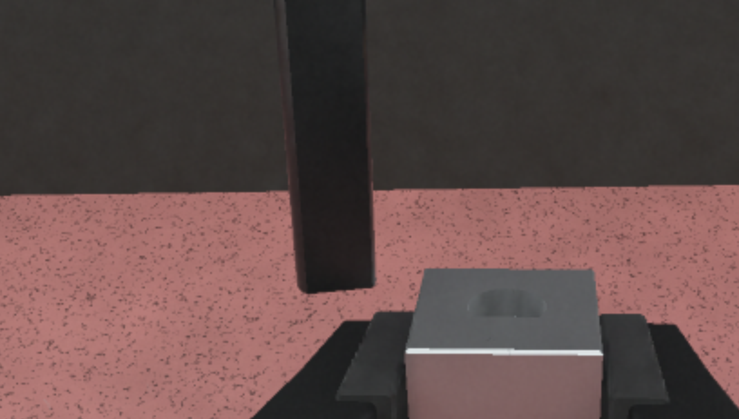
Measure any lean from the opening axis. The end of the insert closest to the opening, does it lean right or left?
It leans left.

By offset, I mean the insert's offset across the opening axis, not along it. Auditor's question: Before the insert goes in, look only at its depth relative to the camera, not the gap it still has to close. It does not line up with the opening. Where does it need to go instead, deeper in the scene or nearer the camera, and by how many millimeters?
Nearer the camera, 3 mm

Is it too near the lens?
No

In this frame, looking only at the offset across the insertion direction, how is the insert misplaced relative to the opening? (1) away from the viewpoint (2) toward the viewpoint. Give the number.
1

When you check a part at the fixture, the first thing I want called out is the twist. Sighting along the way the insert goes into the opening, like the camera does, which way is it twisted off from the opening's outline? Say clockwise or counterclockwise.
counterclockwise

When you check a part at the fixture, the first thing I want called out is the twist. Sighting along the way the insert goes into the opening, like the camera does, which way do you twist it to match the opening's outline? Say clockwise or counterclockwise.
clockwise

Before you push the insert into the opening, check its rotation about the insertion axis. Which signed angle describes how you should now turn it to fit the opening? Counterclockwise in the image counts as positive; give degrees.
-19°

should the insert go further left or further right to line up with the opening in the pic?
further right

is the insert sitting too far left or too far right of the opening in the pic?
too far left
